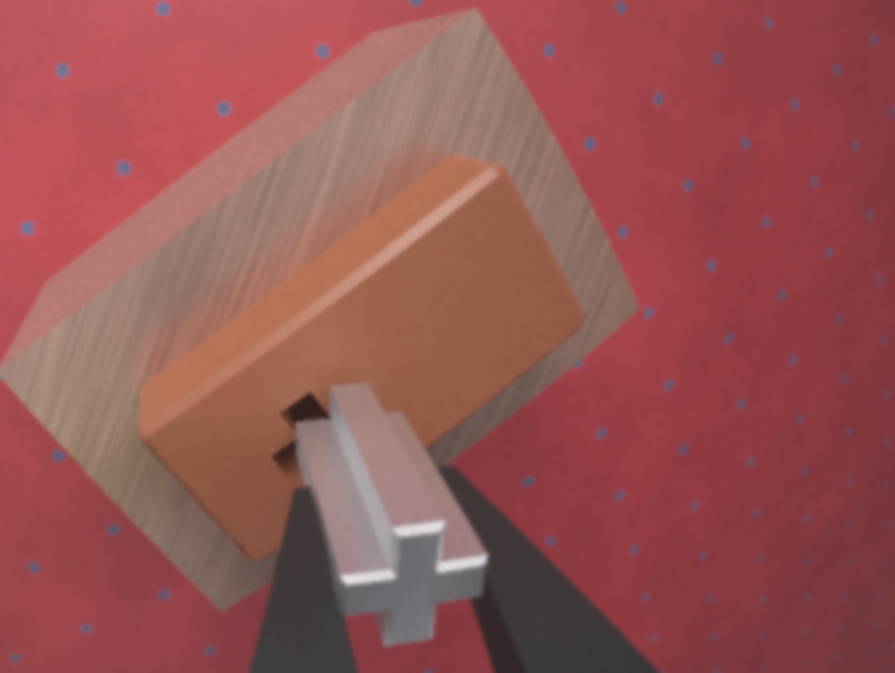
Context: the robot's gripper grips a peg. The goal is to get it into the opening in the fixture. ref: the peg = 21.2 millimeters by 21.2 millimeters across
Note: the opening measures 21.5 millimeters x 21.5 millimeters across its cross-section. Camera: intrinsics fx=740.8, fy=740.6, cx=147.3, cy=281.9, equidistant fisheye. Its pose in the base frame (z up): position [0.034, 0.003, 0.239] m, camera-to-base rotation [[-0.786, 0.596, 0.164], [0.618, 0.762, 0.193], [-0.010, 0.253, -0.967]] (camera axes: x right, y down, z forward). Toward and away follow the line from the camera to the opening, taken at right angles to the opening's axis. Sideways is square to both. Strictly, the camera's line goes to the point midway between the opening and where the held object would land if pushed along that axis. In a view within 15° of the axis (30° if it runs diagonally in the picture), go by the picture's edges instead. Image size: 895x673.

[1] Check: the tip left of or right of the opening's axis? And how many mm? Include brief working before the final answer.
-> Tip at (348, 431), opening at (323, 439)
Gap along the axis ≈ 3.4 mm
Pushed straight in, it lands at (344, 424)
Its miss has a component of 25.0 px right
Scale that way ≈ 4.92 px/mm
Offset = 25.0 / 4.92 = 5.1 mm
=> Right, 5.1 mm
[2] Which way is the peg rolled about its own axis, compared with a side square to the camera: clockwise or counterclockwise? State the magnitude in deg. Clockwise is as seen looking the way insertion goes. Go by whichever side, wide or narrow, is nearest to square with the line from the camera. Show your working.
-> Across its tip, its midline runs from (300, 436) to (395, 426)
Square to the camera, that would run from (303, 451) to (392, 411)
So it's rolled about 21° clockwise
=> Clockwise, 21°
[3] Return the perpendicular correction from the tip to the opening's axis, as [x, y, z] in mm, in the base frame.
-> [5.1, 0.0, 0.0]
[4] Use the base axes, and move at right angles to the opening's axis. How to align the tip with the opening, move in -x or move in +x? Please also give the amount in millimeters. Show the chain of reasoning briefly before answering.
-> Move right ≈ -5.1 mm, along [-0.99, 0.16, 0.00]
Move away from the camera ≈ 0.8 mm, along [0.16, 0.99, 0.00]
x: -5.1 × -0.99 + 0.8 × 0.16 = 5.2 mm
=> +x, 5.2 mm
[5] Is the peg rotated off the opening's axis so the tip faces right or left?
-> Right
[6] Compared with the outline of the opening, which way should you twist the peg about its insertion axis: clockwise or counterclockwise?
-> Twist it counterclockwise.
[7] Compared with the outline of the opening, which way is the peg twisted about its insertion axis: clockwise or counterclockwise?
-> It's twisted clockwise.
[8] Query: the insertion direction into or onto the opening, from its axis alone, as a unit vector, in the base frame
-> [0.00, 0.00, -1.00]
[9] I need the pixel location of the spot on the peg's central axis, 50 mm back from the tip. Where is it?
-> (411, 582)
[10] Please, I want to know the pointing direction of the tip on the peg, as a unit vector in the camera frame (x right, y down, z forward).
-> [0.06, -0.24, 0.97]
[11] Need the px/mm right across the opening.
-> 4.9
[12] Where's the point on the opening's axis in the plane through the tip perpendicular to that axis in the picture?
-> (327, 446)
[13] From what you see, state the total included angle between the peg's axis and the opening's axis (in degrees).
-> 3°
